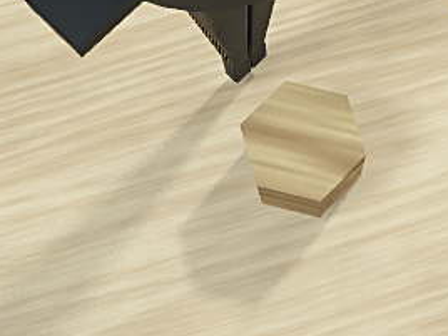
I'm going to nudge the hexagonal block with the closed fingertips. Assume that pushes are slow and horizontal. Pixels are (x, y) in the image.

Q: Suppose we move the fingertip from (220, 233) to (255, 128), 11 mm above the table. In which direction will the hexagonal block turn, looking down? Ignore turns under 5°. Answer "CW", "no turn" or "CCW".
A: CW
